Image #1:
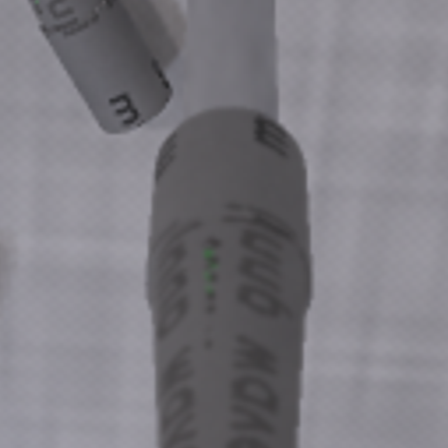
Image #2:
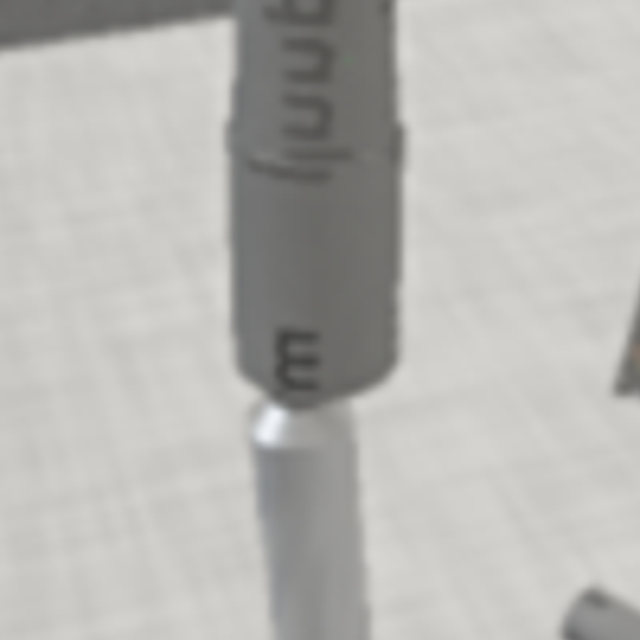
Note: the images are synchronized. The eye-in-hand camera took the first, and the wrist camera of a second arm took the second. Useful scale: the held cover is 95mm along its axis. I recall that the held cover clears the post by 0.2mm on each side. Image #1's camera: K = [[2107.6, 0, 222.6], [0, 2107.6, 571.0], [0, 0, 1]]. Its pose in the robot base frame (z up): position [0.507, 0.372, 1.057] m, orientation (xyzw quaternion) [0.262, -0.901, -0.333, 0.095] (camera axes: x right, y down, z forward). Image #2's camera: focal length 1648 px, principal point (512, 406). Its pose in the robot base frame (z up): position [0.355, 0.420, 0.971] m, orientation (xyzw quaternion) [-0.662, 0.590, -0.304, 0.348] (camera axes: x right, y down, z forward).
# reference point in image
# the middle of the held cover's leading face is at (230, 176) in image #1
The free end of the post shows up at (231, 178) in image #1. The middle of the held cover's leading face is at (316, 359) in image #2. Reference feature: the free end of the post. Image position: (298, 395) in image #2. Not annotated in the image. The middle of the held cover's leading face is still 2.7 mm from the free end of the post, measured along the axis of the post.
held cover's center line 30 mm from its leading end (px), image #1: (228, 357)
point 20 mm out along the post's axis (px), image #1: (231, 308)
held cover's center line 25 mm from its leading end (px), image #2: (315, 51)
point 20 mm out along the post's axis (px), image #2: (274, 163)
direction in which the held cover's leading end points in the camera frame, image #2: [-0.06, 0.84, 0.54]
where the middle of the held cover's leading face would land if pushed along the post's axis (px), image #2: (319, 388)
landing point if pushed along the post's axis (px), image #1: (230, 160)

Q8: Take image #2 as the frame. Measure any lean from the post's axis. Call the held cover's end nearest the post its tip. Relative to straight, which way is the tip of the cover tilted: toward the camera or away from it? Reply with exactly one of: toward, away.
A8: toward

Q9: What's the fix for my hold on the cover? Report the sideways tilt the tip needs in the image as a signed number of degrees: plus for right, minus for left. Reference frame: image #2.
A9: 4°

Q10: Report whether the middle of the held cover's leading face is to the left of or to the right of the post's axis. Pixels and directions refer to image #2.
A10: right

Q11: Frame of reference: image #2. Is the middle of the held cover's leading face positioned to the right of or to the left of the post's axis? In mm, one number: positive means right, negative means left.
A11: +1.7
